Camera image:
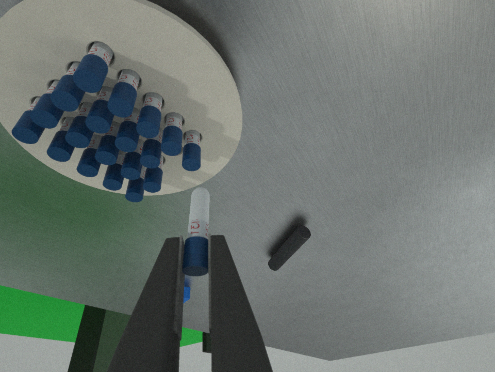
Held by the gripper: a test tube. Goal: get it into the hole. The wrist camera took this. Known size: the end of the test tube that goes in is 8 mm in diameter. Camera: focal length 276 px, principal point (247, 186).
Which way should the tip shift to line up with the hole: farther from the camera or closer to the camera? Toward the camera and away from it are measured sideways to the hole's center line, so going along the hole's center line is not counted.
farther
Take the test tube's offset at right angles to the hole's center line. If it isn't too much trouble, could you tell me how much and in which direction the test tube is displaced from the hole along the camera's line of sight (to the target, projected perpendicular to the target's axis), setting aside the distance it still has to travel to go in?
18.1 mm toward the camera
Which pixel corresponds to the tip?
(201, 189)
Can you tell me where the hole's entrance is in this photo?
(173, 149)
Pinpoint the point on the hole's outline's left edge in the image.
(164, 148)
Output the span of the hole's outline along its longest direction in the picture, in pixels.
18 px
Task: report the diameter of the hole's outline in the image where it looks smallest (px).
13 px
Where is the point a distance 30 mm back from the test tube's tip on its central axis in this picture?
(196, 250)
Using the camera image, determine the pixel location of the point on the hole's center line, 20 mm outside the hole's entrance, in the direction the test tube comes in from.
(171, 174)
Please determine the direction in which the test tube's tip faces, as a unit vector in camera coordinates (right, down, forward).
[-0.05, -0.77, 0.63]
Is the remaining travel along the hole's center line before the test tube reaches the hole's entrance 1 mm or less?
no
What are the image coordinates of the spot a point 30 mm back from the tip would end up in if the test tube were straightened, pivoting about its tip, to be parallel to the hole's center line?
(200, 250)
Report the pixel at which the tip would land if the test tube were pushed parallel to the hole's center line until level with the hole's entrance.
(201, 127)
